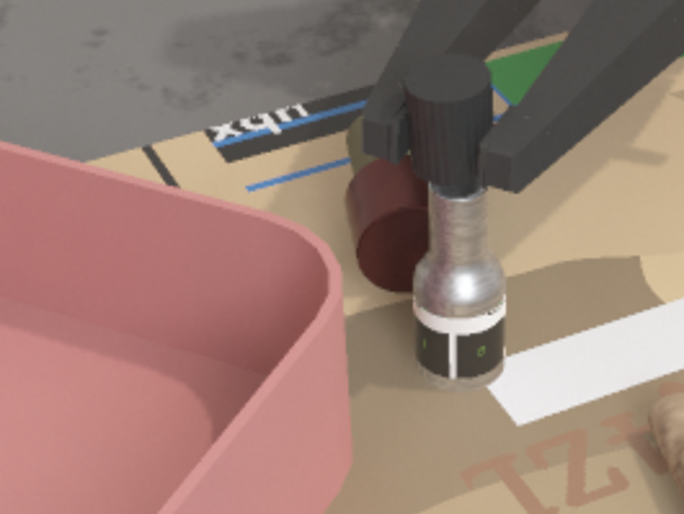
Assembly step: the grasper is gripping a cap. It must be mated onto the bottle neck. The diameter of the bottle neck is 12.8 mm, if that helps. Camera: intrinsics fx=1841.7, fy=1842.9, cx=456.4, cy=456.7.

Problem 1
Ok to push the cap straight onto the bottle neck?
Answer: Not yet. Tilt the cap's tail end 3° right, pivoting on its lower end. Shift the cap 1 mm right and 3 mm away from the camera. Then slide it straight on.
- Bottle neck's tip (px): (458, 182)
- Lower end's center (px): (453, 161)
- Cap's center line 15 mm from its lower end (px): (449, 99)
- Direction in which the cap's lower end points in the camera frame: [0.06, 0.71, 0.70]
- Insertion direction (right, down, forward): [0.01, 0.74, 0.68]
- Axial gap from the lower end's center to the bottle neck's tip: 7 mm
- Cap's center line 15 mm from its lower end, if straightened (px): (453, 98)
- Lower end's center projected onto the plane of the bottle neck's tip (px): (454, 190)
